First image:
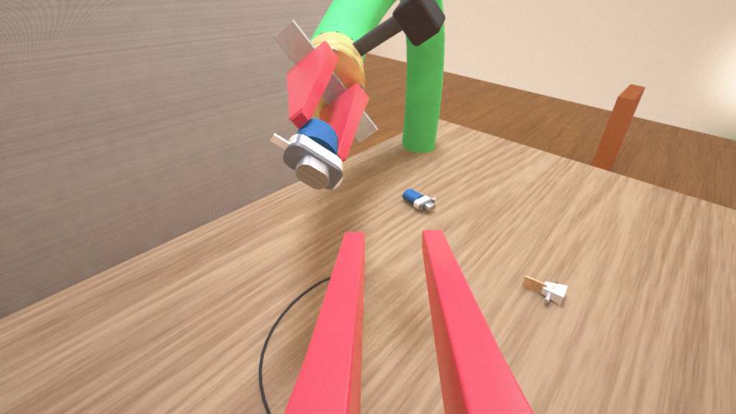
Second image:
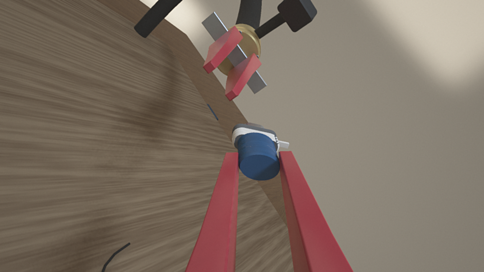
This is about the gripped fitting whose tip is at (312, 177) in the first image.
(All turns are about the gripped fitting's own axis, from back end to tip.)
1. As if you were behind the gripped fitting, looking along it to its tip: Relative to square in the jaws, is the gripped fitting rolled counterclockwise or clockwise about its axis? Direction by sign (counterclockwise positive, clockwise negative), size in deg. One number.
-16
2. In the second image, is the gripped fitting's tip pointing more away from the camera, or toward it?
Away
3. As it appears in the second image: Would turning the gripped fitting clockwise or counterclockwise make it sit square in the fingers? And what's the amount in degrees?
Counterclockwise, 16 deg
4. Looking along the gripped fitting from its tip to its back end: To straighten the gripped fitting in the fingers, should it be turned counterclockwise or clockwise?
Clockwise
